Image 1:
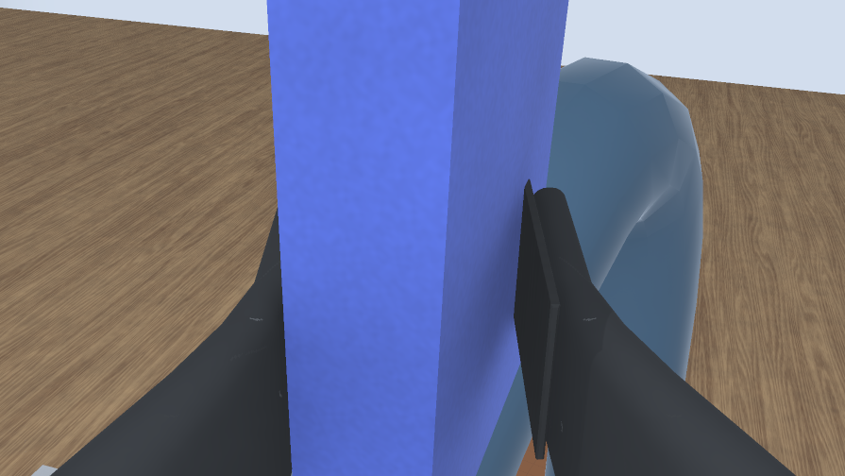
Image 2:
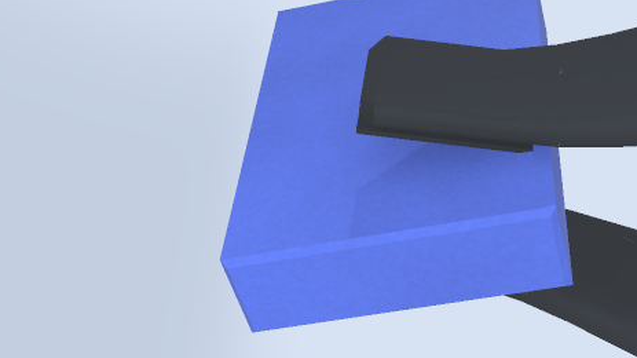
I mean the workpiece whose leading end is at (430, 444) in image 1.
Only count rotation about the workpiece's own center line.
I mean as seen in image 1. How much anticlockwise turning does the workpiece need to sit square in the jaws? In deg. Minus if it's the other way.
19.0
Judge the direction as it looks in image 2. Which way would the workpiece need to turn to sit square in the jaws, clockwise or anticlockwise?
Clockwise
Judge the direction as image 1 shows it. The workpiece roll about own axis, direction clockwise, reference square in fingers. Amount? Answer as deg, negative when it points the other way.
19.0
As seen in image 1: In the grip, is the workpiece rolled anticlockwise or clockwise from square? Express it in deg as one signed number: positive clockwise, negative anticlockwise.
19.0
